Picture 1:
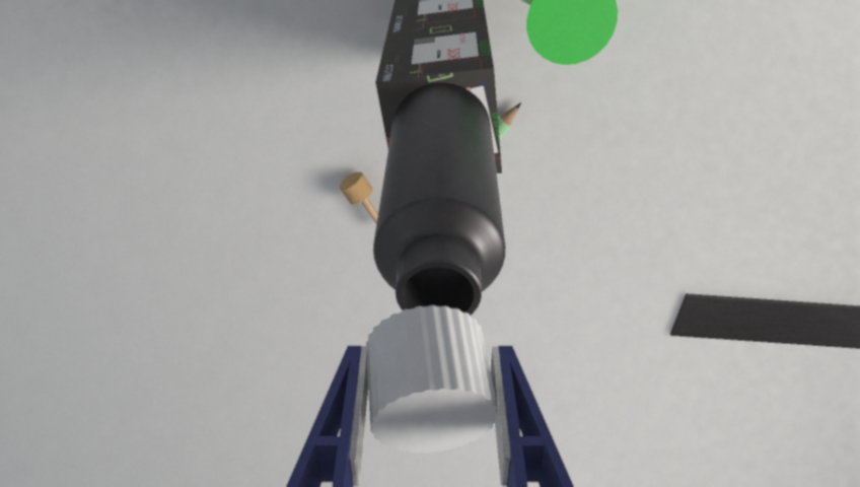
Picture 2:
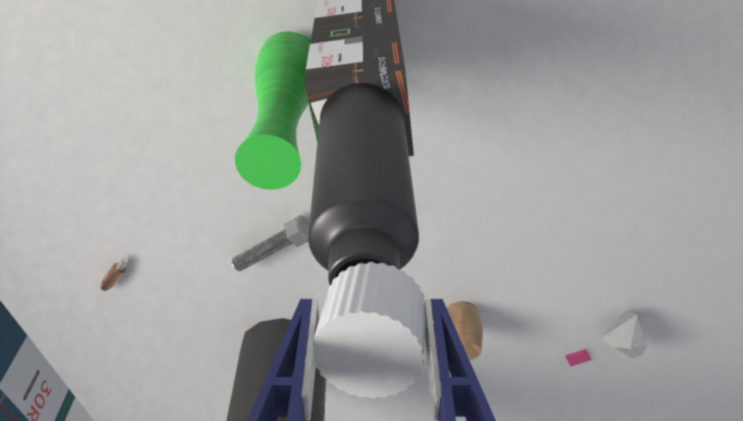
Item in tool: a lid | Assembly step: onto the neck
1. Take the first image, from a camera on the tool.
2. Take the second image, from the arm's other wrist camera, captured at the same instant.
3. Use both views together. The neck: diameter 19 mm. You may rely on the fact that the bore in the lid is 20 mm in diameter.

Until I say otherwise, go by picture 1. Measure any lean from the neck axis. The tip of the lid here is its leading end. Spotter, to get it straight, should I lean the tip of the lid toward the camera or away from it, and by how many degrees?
Away from the camera, 11°
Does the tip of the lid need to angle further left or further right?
Further right
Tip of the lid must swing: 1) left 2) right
2
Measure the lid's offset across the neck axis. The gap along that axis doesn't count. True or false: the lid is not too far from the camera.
False
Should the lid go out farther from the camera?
No
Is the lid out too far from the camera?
Yes
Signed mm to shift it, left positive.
-2.6 mm
